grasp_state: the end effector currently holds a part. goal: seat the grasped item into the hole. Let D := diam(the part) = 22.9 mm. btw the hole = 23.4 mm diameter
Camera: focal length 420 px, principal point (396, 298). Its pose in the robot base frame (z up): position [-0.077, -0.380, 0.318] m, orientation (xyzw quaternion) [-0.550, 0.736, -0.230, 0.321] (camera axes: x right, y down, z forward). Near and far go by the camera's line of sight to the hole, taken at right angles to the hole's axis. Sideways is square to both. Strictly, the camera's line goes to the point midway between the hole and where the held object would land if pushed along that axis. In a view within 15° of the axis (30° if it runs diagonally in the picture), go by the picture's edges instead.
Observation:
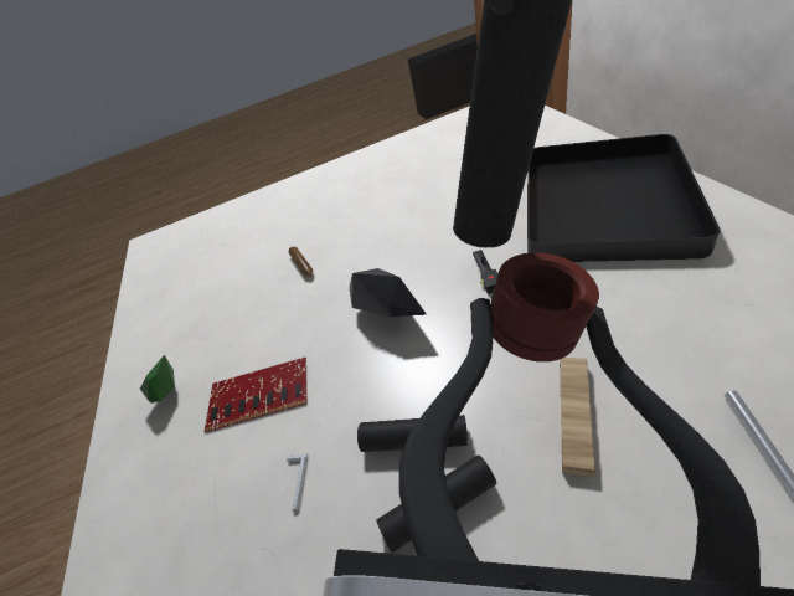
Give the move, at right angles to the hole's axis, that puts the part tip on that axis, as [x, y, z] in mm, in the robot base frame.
[-31.9, -12.6, -4.5]
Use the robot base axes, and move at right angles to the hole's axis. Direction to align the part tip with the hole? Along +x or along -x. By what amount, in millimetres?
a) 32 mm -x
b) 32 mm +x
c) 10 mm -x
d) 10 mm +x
a
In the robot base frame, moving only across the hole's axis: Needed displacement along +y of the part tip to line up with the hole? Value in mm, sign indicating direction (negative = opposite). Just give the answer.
-13
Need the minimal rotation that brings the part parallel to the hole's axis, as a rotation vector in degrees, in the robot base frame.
[0, 0, 0]
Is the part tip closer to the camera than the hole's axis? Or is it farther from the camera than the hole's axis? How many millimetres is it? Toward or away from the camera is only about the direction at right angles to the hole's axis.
farther, 21 mm
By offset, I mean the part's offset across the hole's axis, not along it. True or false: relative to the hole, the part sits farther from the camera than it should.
True
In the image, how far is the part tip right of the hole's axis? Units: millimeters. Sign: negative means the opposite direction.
-28
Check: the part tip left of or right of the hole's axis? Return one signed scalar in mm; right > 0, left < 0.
-28
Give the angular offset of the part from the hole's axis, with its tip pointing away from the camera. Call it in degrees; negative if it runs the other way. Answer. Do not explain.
0
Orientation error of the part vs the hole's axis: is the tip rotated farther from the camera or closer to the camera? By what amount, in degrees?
0°
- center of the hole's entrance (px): (547, 283)
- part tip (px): (481, 230)
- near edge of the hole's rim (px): (543, 305)
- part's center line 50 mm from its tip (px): (508, 97)
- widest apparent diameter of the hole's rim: 70 px
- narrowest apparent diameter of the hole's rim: 43 px
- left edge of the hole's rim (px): (514, 275)
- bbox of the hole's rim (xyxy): [513, 262, 582, 307]
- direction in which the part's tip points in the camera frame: [-0.02, 0.71, 0.70]
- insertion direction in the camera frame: [-0.02, 0.71, 0.71]
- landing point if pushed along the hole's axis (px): (481, 233)
